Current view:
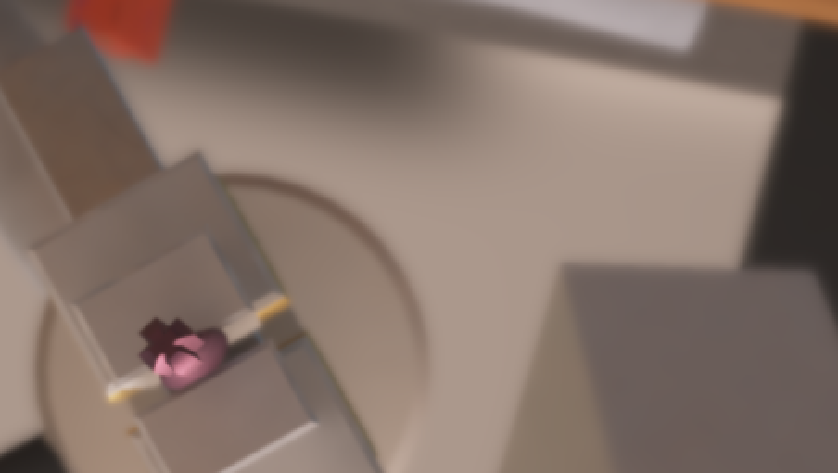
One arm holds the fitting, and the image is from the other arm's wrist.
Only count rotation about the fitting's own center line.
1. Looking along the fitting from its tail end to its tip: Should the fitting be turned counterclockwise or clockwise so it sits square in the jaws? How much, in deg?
14 degrees counterclockwise
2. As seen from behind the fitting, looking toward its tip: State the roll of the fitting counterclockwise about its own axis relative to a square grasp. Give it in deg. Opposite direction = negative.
-14
